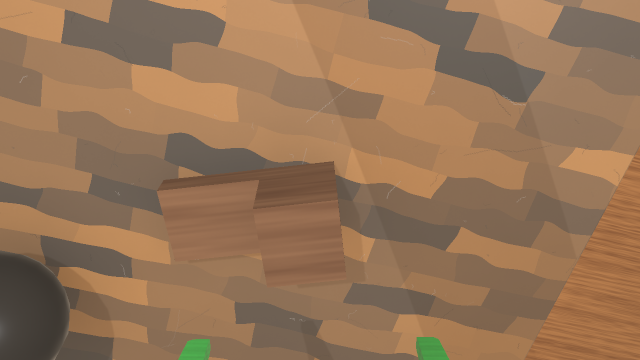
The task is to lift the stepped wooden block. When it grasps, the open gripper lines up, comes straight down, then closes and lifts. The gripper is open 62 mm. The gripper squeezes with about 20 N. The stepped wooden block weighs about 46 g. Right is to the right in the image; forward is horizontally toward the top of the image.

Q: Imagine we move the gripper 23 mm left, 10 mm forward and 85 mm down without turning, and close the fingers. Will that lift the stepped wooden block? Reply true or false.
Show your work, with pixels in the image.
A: Open fingertips: (190, 193) and (330, 192)
Their height above the table: 20 mm
Way in: a finger hits the stepped wooden block at (332, 211).
Answer: false
